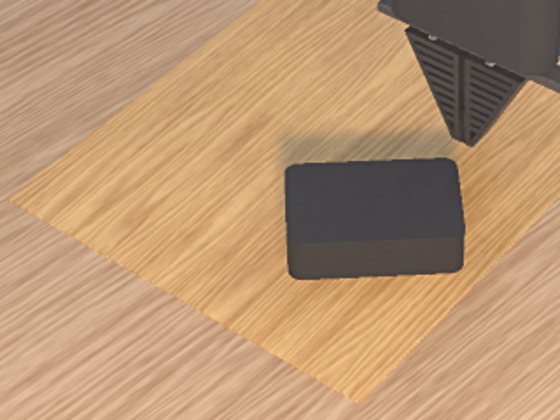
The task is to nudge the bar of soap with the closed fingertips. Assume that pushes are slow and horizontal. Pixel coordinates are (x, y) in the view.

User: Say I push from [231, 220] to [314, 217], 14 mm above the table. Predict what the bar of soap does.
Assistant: It slides along with almost no turn.
